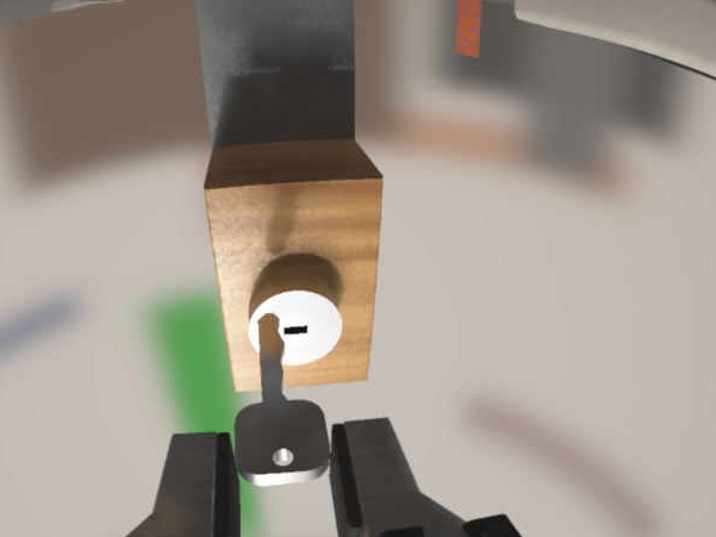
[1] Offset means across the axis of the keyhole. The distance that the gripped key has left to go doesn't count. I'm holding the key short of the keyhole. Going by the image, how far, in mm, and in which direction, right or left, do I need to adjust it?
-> 7.0 mm, right
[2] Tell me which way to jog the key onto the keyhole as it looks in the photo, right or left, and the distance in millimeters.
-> Right, 7.0 millimeters
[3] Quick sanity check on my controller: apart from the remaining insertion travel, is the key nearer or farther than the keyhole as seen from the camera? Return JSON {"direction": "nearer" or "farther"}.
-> {"direction": "nearer"}
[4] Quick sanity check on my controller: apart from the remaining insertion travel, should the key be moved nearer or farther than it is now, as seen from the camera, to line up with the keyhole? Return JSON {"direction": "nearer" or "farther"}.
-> {"direction": "farther"}
